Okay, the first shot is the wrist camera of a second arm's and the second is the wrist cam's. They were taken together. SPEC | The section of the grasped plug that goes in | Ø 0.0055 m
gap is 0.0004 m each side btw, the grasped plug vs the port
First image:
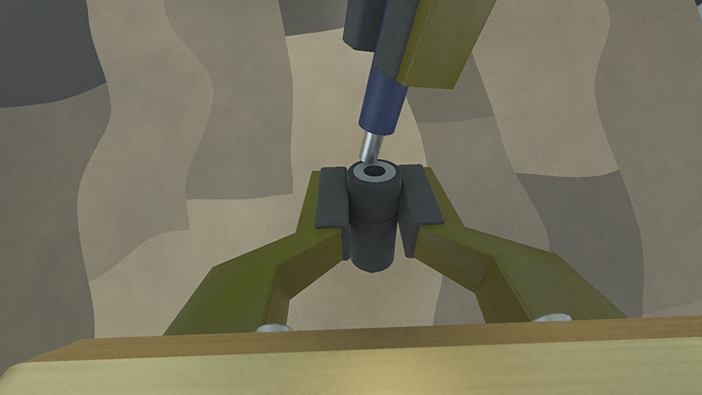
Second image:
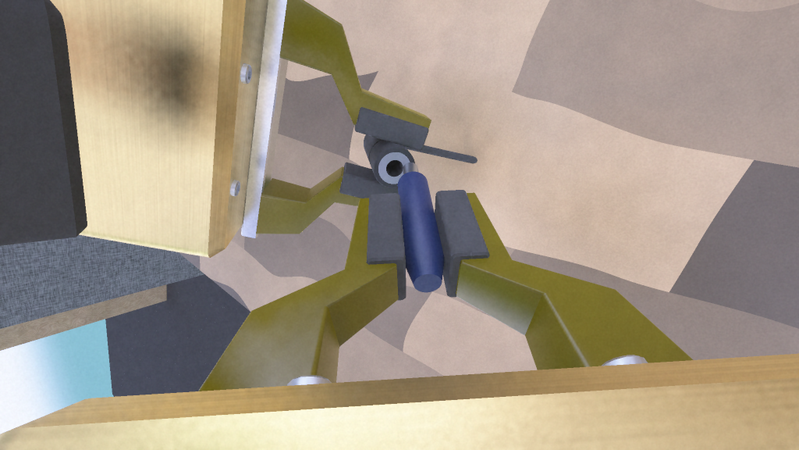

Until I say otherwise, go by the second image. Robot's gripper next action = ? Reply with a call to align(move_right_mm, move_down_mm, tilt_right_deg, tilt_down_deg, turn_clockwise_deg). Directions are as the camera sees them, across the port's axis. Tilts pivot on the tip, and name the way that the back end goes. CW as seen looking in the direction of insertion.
align(-5.5, 0.0, 9, -10, 0)
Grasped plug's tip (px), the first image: [367, 160]
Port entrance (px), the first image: [374, 170]
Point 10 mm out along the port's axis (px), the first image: [375, 137]
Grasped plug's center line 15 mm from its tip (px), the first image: [380, 112]
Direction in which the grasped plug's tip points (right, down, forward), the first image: [-0.19, 0.75, 0.63]
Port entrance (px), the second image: [394, 168]
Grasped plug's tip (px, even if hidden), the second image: [410, 168]
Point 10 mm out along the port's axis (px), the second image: [400, 178]
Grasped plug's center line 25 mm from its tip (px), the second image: [416, 210]
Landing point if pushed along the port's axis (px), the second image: [409, 167]
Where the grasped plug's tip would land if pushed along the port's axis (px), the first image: [367, 162]
